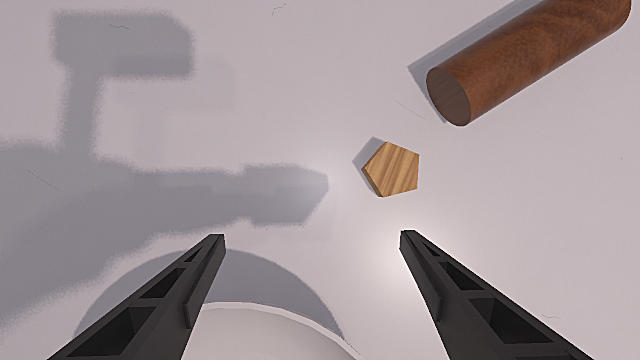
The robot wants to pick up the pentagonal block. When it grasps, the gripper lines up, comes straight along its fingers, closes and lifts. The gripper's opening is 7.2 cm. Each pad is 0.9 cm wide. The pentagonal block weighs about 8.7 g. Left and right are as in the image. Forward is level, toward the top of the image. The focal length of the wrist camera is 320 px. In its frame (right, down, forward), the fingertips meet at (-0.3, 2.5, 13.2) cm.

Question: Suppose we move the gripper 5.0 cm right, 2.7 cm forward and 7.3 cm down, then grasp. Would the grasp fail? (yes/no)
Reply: no
